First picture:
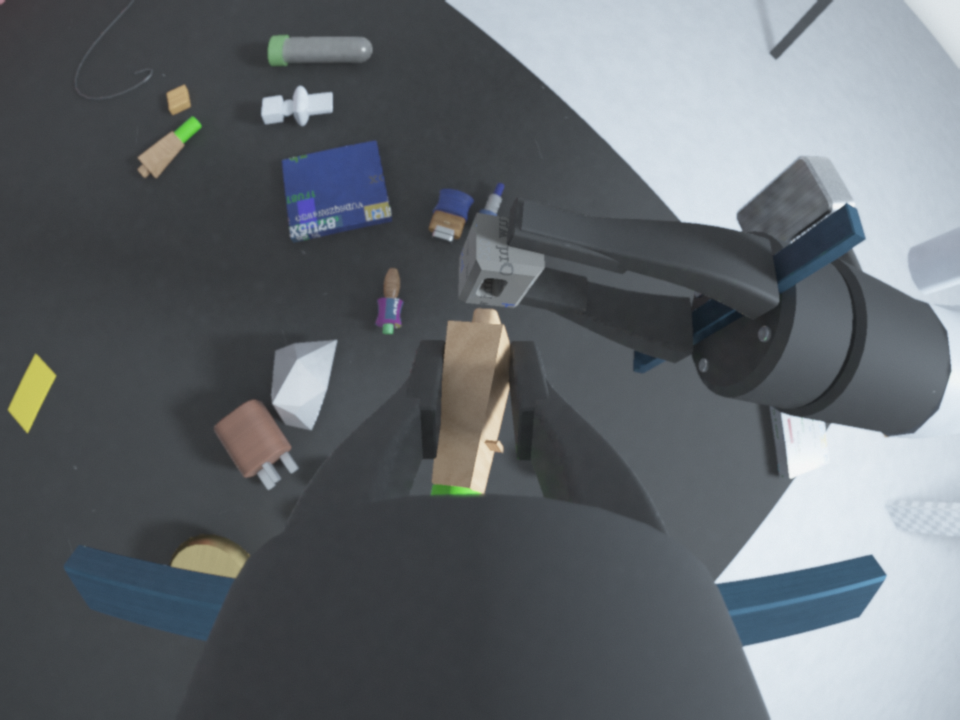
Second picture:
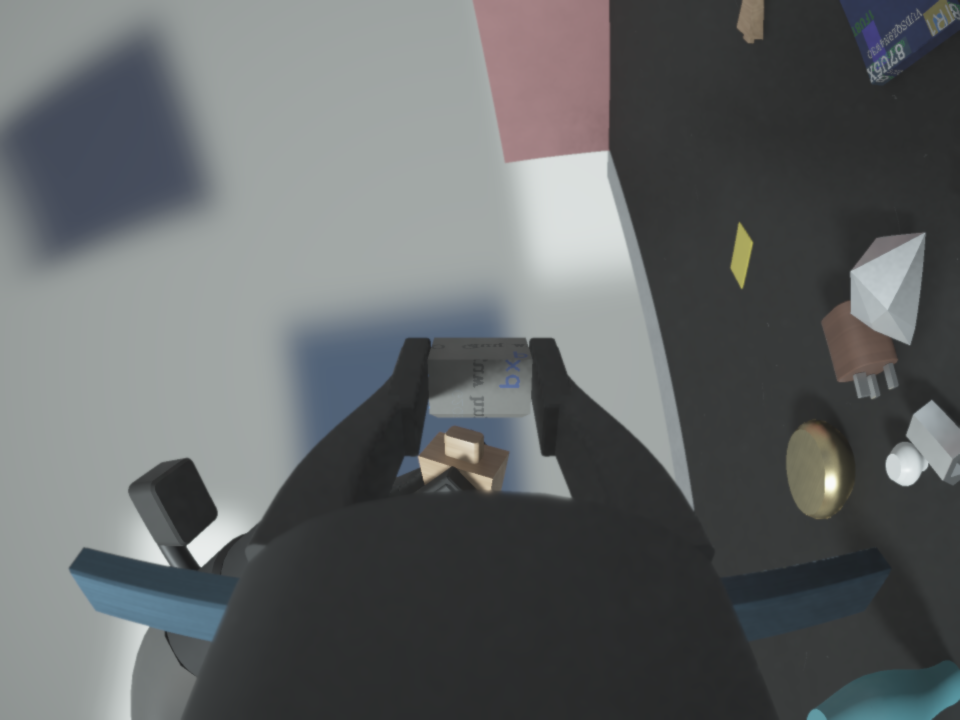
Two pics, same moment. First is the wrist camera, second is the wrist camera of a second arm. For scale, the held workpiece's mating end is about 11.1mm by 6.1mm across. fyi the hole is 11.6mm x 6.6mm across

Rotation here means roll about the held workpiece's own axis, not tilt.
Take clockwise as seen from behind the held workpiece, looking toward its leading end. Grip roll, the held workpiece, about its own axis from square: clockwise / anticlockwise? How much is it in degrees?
Anticlockwise, 11°
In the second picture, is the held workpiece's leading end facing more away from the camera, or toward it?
Toward
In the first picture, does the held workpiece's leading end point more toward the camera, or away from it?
Away
